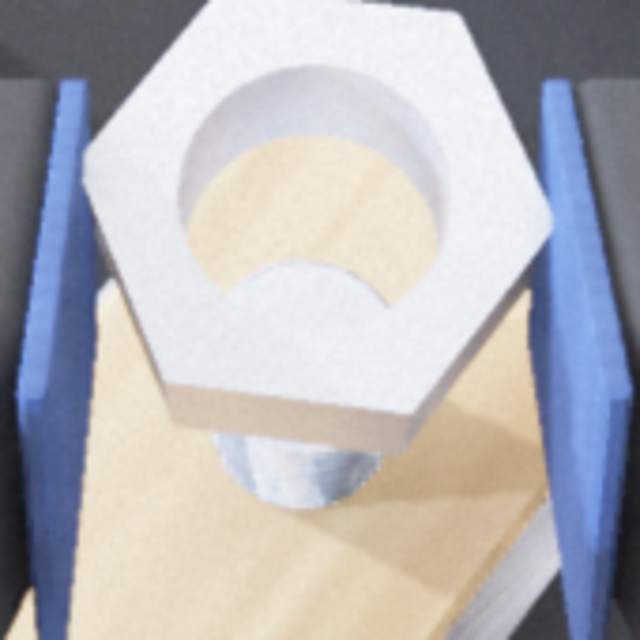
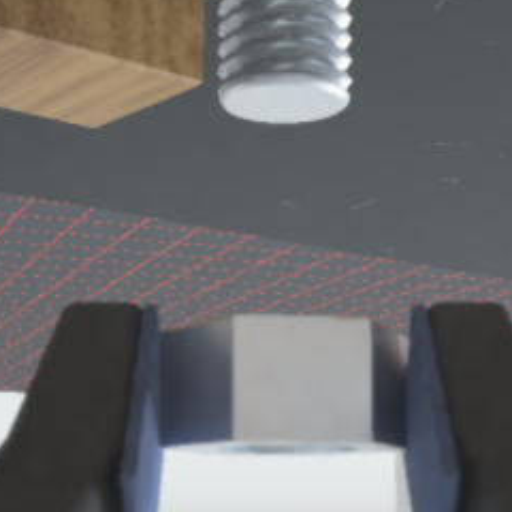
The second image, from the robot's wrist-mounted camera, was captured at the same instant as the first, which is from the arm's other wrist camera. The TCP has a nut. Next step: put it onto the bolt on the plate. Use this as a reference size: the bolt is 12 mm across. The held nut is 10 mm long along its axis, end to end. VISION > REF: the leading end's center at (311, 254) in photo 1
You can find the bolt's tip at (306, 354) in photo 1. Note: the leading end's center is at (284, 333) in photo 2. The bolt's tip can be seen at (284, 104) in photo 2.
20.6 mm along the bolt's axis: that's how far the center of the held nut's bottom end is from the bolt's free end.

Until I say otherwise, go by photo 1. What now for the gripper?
It's lined up and straight, so push it straight on.
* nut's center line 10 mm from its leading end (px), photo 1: (315, 195)
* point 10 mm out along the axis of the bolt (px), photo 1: (308, 309)
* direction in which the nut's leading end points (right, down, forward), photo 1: [0.00, 0.29, 0.96]
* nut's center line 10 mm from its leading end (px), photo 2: (285, 447)
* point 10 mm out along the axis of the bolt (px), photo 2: (284, 214)
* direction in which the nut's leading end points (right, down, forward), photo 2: [0.00, -0.99, 0.12]
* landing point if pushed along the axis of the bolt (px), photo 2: (284, 104)
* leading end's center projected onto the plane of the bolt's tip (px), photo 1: (306, 354)
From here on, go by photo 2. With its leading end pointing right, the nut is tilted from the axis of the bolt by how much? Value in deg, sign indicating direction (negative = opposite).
0
